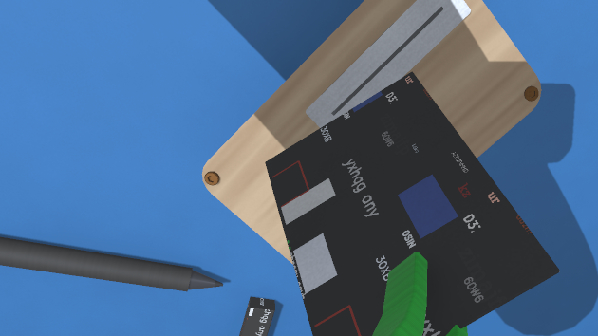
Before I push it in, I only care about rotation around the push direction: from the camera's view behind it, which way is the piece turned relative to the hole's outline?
Clockwise
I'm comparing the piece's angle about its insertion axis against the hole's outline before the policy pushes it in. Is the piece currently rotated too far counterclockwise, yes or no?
No.
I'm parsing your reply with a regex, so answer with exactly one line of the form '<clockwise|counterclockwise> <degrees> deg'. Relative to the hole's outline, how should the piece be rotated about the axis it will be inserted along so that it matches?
counterclockwise 13.4 deg
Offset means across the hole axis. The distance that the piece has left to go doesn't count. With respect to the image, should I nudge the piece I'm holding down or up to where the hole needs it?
up
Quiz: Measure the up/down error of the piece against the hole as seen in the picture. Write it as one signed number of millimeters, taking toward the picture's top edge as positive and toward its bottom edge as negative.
-13.9 mm
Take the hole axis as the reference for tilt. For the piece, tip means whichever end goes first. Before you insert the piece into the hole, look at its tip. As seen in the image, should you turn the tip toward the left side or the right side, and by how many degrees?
The right side, 17.5 degrees
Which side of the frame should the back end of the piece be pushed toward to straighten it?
Left
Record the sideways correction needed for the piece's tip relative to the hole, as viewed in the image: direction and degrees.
Right, 17.5°
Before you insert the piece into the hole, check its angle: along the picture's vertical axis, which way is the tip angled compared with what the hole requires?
Up
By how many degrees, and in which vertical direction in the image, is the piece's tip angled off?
21.6° up
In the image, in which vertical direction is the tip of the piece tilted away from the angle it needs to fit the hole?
Up
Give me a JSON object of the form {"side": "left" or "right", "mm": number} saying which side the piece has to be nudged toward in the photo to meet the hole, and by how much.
{"side": "right", "mm": 15.1}
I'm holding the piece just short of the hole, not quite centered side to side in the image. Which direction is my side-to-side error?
Leftward.
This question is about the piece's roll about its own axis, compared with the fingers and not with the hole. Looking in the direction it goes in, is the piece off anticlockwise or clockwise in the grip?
clockwise
